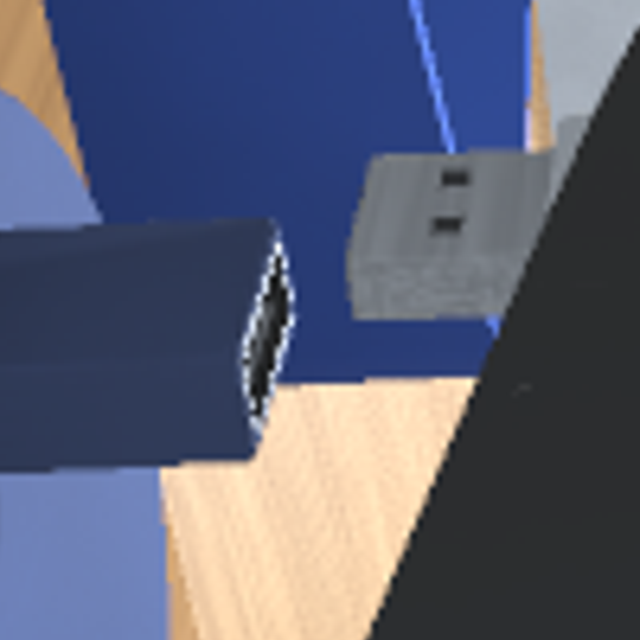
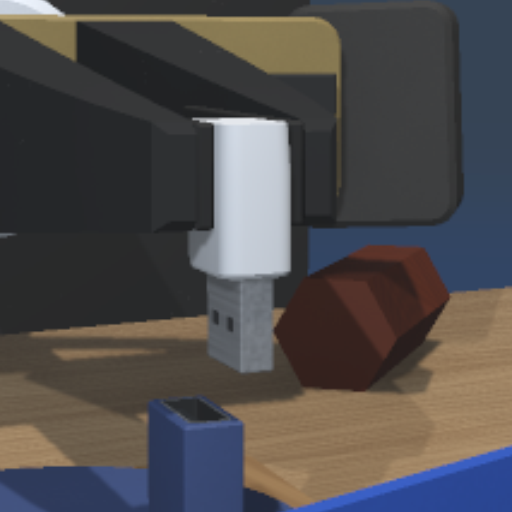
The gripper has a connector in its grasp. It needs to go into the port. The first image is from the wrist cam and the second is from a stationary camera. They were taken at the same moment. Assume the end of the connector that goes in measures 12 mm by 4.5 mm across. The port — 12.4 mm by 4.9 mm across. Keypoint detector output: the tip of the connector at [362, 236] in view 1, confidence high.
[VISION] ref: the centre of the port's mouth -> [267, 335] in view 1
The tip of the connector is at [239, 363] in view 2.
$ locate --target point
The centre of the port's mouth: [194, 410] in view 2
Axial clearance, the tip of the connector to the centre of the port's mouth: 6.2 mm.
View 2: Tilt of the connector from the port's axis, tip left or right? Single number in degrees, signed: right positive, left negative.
0
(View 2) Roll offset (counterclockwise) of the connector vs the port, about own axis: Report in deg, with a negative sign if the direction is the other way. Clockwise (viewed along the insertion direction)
1
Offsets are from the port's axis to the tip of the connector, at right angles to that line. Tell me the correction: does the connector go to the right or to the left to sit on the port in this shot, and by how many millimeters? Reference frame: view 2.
To the left, 6 millimeters
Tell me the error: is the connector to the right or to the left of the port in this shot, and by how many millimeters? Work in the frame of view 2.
To the right, 6 millimeters
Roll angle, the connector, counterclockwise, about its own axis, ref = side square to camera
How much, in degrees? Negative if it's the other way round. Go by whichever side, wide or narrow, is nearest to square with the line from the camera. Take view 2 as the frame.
21
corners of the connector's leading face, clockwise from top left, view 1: [370, 153], [379, 213], [353, 323], [342, 261]
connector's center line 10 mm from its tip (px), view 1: [526, 229]
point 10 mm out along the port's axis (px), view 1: [430, 327]
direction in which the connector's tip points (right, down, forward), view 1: [-1.00, 0.04, -0.01]
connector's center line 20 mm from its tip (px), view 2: [238, 207]
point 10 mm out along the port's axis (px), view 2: [194, 333]
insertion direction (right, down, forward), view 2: [-0.01, 0.99, 0.11]
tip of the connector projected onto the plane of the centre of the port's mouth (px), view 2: [239, 411]
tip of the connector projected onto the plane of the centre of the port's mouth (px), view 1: [260, 241]
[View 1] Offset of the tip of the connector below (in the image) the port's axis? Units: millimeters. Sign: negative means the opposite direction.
-6
